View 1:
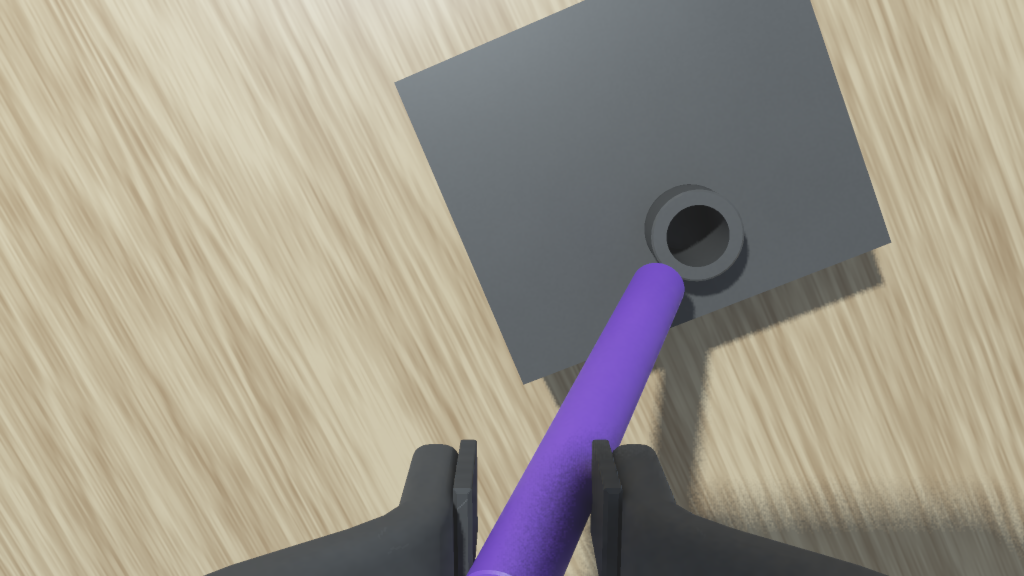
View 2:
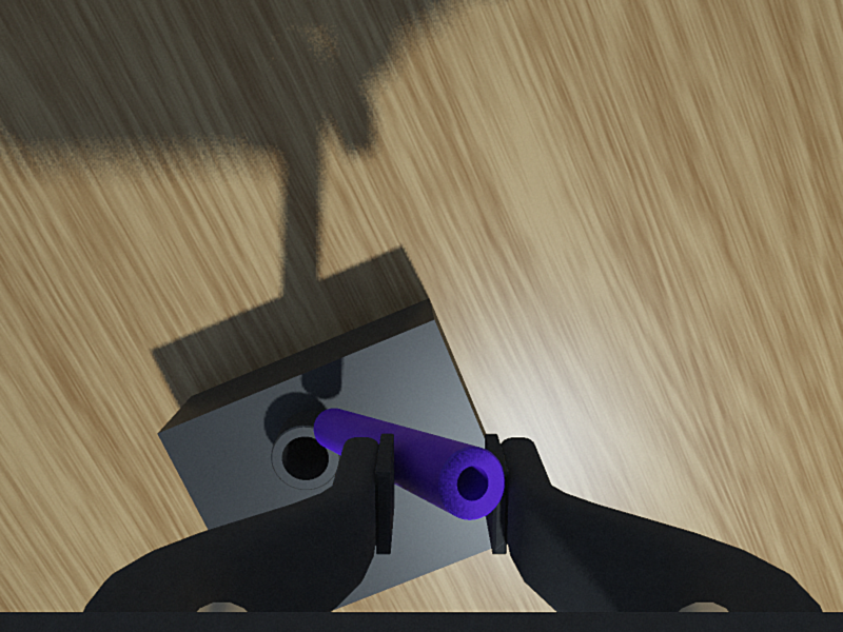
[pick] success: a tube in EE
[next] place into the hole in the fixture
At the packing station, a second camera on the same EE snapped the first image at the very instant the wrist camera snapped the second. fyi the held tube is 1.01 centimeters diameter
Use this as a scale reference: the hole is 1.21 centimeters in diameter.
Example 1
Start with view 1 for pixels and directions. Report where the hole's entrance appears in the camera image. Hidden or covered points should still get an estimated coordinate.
(697, 236)
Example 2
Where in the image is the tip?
(657, 287)
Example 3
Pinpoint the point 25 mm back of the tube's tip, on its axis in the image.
(626, 351)
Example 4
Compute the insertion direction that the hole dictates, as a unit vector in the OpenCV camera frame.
[0.03, -0.20, 0.98]
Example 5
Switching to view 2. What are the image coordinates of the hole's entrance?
(305, 458)
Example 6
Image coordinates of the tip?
(333, 428)
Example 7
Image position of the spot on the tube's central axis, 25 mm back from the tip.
(360, 438)
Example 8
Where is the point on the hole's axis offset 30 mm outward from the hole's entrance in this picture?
(287, 515)
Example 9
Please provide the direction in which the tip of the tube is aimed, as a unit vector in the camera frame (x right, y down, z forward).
[-0.35, 0.06, 0.94]
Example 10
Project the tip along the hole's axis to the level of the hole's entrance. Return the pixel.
(334, 423)
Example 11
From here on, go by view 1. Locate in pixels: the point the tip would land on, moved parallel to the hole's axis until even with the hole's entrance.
(655, 283)
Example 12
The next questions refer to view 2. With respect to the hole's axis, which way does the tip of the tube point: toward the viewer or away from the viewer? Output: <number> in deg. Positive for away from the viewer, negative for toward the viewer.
20
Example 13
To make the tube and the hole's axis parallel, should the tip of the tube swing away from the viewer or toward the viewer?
toward
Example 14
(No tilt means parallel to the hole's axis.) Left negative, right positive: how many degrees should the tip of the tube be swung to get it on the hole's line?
13°
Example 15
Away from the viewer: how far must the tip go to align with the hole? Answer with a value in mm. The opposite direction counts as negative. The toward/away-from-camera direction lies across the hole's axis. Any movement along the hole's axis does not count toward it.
11.2
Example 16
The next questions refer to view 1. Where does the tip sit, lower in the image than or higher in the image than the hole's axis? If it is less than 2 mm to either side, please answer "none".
lower
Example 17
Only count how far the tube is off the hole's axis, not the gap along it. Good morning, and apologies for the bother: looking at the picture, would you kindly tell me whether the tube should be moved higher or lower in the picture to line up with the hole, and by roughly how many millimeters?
Higher, by 9.4 mm
